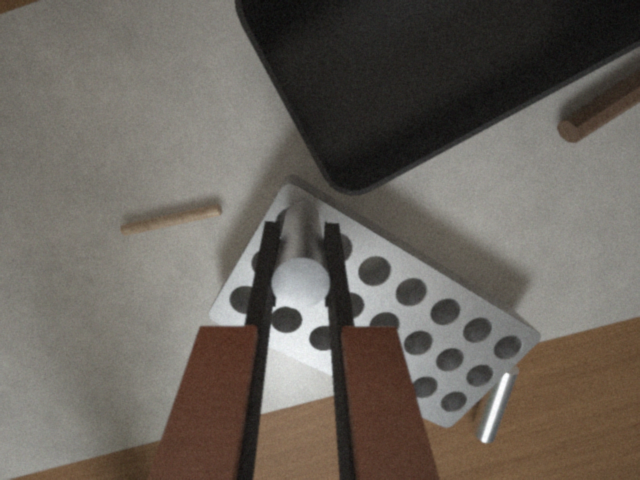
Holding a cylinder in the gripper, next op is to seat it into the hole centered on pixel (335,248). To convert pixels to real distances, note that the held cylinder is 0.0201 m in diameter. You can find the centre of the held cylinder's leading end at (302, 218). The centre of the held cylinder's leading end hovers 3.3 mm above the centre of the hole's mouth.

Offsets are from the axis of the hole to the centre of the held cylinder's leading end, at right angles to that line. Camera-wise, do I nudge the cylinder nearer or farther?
farther
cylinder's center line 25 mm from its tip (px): (302, 231)
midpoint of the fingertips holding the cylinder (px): (301, 240)
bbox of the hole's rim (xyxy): [318, 233, 352, 263]
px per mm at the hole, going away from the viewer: 1.5
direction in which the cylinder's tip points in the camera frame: [-0.05, -0.35, 0.93]
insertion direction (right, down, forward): [-0.05, -0.35, 0.93]
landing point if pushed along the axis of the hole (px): (302, 216)
